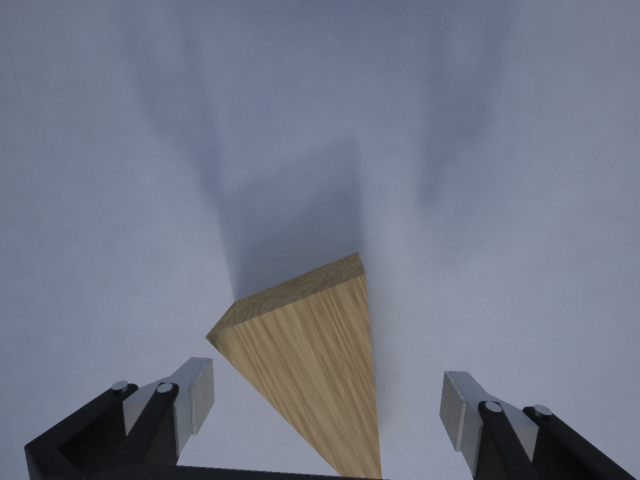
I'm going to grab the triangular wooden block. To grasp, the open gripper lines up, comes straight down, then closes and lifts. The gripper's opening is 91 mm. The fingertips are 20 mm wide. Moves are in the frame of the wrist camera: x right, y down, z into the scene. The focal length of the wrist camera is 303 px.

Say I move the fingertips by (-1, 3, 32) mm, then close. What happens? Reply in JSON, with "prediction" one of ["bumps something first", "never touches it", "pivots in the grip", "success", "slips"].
{"prediction": "success"}

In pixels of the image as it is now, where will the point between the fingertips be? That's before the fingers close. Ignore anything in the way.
(321, 362)
